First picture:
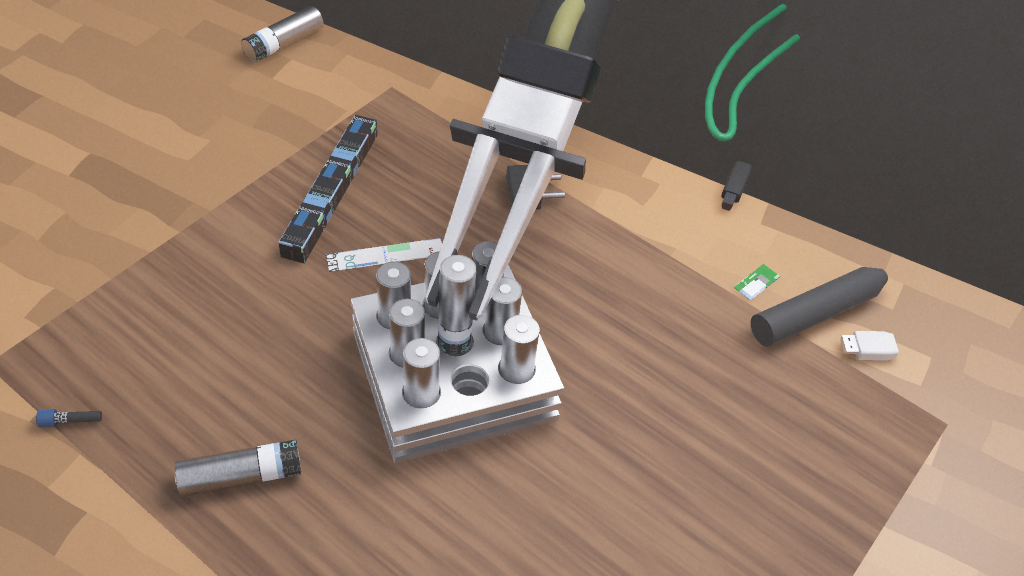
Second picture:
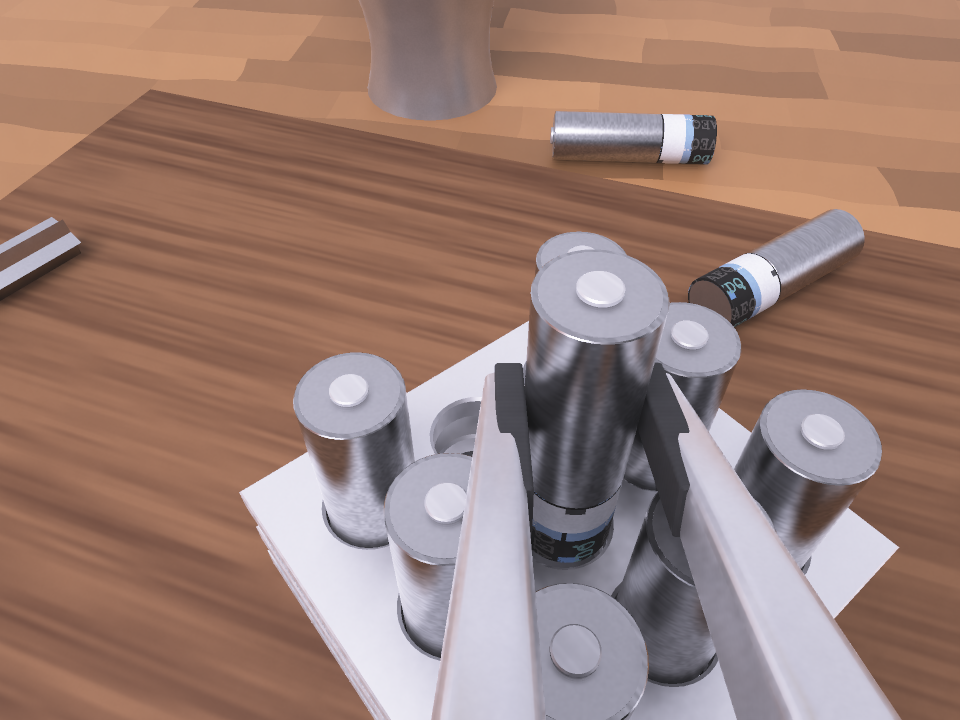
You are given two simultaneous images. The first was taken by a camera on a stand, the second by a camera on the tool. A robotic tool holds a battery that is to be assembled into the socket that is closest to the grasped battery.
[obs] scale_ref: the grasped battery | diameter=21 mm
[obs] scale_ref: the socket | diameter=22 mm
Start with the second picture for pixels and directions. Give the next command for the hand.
It's lined up and straight, so guide it straight in.
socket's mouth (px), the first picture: (455, 341)
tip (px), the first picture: (454, 340)
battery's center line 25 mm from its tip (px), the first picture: (455, 316)
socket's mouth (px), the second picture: (561, 520)
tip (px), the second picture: (562, 519)
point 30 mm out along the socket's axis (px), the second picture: (574, 444)
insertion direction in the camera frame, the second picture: [0.00, 0.67, 0.74]
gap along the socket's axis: 0.2 mm
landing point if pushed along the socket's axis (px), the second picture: (562, 520)
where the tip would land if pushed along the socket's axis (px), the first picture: (454, 341)
